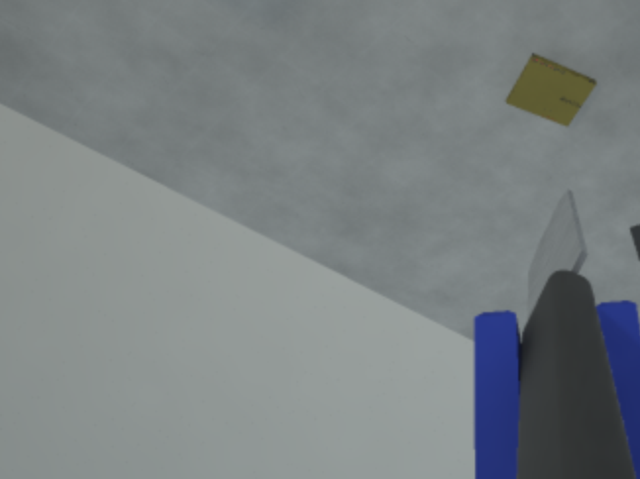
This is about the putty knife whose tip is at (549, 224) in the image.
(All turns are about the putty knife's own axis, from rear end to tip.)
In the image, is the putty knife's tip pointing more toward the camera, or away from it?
away

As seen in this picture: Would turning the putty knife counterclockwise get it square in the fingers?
yes

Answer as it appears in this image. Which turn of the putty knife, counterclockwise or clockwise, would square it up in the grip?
counterclockwise

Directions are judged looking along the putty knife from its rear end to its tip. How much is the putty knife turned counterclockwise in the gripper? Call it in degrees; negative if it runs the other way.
-29
